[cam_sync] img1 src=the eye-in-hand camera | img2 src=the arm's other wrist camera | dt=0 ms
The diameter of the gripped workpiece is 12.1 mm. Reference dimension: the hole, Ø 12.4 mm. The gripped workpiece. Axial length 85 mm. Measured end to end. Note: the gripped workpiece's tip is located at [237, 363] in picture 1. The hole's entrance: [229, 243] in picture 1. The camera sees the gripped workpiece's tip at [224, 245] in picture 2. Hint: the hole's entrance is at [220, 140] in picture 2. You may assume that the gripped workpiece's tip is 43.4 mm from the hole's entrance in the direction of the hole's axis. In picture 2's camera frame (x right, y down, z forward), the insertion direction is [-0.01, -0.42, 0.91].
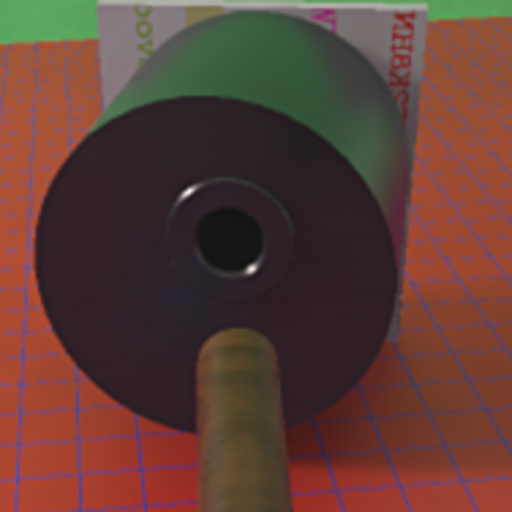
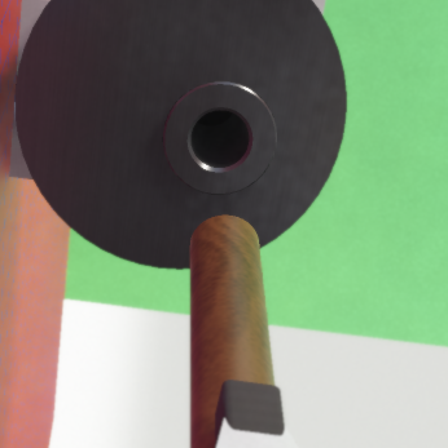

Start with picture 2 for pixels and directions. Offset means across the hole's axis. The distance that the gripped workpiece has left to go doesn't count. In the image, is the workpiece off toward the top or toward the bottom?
Bottom
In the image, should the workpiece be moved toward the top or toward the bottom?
Top
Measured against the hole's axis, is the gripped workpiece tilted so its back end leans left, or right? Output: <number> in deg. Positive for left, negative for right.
1
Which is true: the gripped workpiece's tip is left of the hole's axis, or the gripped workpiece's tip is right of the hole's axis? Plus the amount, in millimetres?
1.4 mm left
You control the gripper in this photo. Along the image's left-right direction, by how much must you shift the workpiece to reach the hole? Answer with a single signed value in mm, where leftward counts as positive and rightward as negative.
-1.4 mm
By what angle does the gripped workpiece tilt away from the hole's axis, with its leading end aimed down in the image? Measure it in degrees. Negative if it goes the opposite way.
-11
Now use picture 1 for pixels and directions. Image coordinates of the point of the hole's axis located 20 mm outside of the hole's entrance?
[209, 291]
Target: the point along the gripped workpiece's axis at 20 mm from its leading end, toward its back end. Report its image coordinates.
[241, 436]
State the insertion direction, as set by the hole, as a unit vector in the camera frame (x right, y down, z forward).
[0.20, -0.57, 0.80]
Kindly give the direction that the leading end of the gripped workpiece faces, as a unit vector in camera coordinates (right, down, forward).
[0.01, -0.58, 0.81]
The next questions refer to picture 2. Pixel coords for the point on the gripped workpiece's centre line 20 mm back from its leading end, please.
[227, 308]
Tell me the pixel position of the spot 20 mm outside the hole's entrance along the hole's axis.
[225, 164]
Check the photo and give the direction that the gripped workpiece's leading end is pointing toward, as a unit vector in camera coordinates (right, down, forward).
[0.01, -0.58, 0.81]
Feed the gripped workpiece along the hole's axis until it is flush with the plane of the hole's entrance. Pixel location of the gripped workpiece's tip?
[212, 179]
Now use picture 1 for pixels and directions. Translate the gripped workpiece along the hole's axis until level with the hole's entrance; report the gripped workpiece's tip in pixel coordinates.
[275, 246]
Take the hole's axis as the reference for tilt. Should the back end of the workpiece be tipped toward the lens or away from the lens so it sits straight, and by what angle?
Away from the lens, 3°
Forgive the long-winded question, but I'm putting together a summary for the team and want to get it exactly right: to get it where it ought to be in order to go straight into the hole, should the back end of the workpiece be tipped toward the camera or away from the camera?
Away
